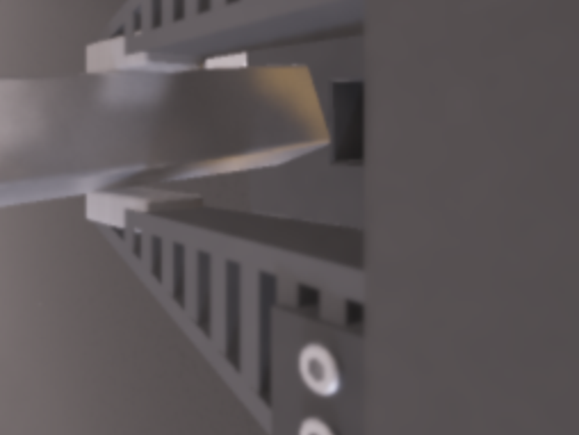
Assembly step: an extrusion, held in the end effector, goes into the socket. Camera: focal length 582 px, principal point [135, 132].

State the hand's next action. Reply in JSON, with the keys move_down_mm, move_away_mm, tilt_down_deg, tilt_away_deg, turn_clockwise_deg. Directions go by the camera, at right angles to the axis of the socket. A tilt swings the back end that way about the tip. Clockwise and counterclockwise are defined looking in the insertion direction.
{"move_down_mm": 1.9, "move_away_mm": -6.7, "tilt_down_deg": -3, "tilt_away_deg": -2, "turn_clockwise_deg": 18}

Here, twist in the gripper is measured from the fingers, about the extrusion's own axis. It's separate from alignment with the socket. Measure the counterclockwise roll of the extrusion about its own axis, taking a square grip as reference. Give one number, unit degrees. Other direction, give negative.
17.9

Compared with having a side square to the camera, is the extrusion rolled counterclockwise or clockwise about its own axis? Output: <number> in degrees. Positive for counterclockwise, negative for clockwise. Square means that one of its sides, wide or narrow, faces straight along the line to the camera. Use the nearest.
15.2
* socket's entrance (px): [365, 121]
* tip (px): [289, 116]
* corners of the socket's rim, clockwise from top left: [330, 81], [403, 75], [405, 165], [332, 161]
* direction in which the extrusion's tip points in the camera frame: [0.87, -0.09, 0.48]
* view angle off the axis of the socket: 37.4°
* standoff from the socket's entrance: 19.5 mm
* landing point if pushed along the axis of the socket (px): [343, 114]
